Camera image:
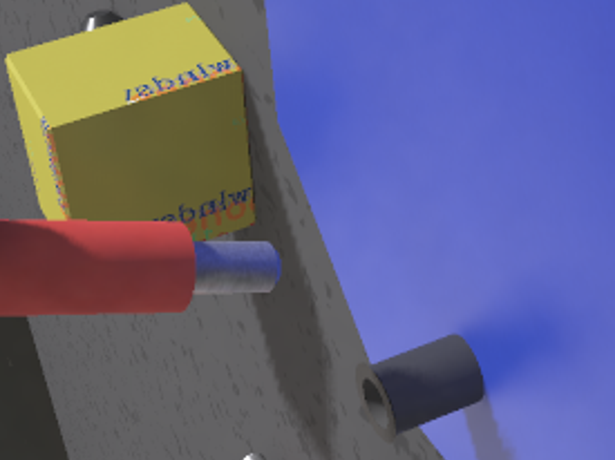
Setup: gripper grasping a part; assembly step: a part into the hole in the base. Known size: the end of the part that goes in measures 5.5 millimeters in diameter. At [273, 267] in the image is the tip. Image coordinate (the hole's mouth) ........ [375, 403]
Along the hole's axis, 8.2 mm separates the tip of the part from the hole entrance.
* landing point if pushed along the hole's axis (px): [341, 243]
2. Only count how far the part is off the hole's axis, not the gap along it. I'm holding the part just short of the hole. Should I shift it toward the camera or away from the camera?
I should shift it away from the camera.
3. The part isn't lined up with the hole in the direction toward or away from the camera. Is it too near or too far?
Too near
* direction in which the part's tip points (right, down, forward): [0.88, -0.04, 0.46]
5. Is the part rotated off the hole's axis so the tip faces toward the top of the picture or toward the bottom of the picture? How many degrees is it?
16 deg down
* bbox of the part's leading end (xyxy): [265, 249, 281, 284]
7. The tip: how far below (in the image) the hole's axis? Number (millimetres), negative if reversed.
-18
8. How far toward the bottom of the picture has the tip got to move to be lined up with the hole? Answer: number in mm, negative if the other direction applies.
18
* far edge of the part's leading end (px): [265, 269]
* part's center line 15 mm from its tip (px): [142, 267]
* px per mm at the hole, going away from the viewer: 2.7
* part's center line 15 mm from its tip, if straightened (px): [143, 312]
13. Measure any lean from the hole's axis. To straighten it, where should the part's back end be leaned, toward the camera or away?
It should be leaned away from the camera.
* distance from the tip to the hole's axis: 20 mm
